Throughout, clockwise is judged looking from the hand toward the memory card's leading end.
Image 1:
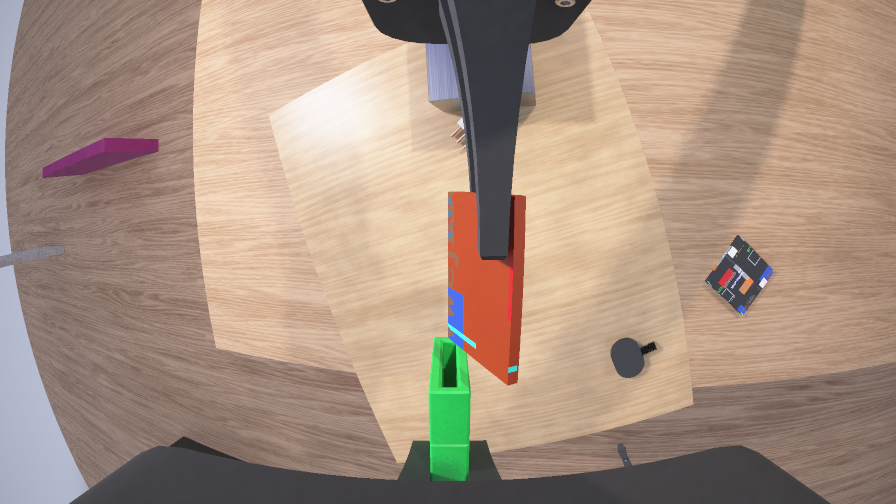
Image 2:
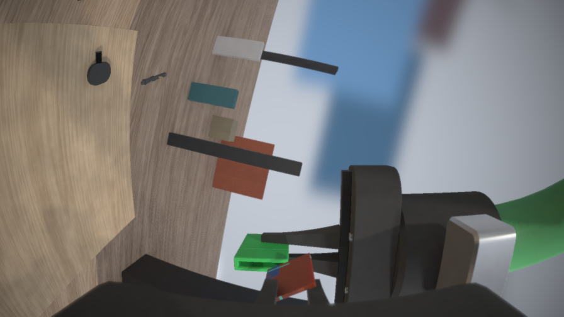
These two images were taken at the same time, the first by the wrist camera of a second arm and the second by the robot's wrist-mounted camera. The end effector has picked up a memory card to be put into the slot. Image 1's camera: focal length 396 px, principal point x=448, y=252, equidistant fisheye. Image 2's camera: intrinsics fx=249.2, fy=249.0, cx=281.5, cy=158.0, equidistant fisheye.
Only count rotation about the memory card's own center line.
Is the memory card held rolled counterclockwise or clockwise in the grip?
Counterclockwise
